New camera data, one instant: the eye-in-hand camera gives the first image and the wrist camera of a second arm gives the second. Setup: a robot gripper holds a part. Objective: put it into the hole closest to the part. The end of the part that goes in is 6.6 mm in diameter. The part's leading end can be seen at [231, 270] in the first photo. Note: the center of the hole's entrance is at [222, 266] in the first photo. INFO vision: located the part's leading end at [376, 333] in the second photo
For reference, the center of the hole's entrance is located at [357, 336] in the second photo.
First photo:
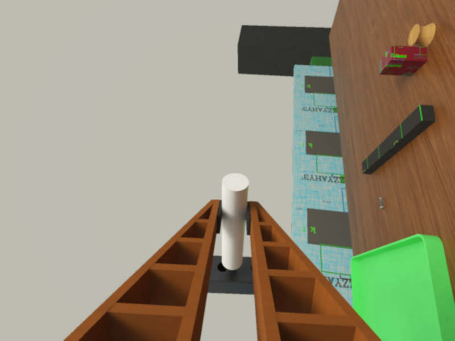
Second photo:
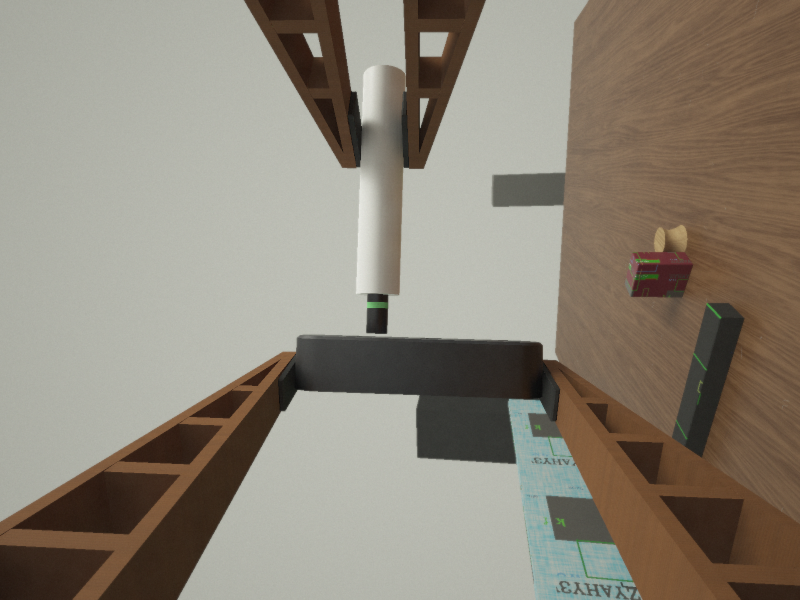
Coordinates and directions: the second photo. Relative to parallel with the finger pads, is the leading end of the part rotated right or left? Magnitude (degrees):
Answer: 0°

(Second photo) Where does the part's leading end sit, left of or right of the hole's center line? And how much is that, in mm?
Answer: Right, 6 mm

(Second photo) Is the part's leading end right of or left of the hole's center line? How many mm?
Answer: Right, 6 mm

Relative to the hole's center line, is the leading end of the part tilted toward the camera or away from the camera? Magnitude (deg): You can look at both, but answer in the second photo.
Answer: 0°

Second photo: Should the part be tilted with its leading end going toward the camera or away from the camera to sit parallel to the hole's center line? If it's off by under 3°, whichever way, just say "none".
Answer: none

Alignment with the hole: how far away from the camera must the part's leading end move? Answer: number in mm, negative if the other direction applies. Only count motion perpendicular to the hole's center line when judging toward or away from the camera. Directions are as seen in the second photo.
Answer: 4

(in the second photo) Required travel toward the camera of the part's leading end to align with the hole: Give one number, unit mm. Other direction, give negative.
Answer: -4
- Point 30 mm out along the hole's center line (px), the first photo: [222, 240]
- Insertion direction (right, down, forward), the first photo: [-0.01, 0.78, 0.62]
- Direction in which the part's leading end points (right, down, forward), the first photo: [-0.01, 0.78, 0.62]
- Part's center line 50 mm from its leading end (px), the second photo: [381, 173]
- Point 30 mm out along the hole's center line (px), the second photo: [360, 241]
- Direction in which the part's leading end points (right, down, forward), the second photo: [-0.03, 1.00, -0.05]
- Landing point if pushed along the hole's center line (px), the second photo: [376, 337]
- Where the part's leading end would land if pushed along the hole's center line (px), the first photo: [231, 271]
